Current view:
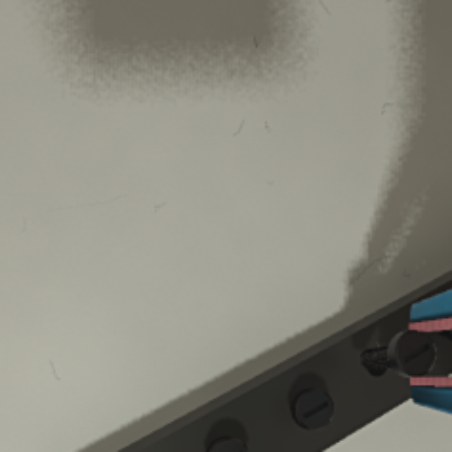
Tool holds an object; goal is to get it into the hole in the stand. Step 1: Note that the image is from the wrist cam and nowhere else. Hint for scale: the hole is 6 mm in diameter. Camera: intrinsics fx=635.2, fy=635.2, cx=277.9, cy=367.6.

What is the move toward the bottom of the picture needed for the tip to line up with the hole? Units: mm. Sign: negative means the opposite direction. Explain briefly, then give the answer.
Tip at (369, 359), hole at (377, 364)
Gap along the axis ≈ 10.0 mm
Pushed straight in, it lands at (350, 359)
Its miss has a component of 5.5 px toward the top of the picture
Scale that way ≈ 4.06 px/mm
Offset = 5.5 / 4.06 = 1.4 mm
=> 1.4

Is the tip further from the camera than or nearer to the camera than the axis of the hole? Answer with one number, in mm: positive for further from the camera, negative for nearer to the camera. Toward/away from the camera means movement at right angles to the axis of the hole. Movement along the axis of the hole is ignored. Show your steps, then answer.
Tip at (369, 359), hole at (377, 364)
Gap along the axis ≈ 10.0 mm
Pushed straight in, it lands at (350, 359)
Its miss has a component of 26.5 px nearer to the camera
Scale that way ≈ 3.66 px/mm
Offset = 26.5 / 3.66 = 7.2 mm
=> -7.2

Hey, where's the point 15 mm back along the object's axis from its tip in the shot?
(402, 354)

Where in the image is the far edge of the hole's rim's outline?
(387, 364)

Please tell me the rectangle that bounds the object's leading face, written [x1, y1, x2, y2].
[359, 348, 378, 369]

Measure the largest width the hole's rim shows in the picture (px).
24 px

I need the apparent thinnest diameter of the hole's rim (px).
21 px

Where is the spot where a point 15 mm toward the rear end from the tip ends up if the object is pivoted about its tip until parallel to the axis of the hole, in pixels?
(402, 358)

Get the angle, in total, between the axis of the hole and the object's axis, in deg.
2 degrees

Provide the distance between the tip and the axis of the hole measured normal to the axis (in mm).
7.4 mm
